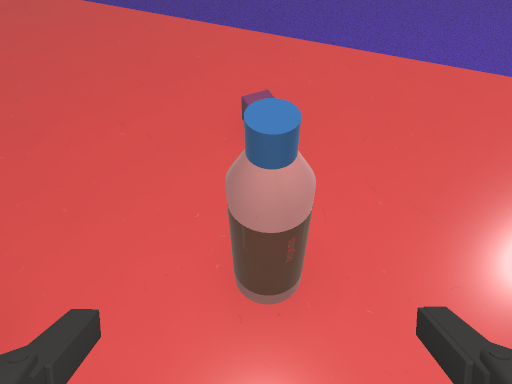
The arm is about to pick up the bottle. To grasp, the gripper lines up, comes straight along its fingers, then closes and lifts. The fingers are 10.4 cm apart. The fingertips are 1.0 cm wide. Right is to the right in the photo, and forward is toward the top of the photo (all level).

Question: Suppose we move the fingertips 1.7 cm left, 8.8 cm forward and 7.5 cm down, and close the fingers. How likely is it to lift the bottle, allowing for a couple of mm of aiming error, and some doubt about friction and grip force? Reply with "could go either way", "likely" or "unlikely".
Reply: could go either way

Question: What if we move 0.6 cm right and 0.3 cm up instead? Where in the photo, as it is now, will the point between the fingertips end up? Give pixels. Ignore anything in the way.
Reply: (275, 317)

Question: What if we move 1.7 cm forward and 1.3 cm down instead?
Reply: (258, 292)

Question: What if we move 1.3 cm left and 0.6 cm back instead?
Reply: (217, 338)

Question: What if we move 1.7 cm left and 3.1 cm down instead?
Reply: (216, 353)
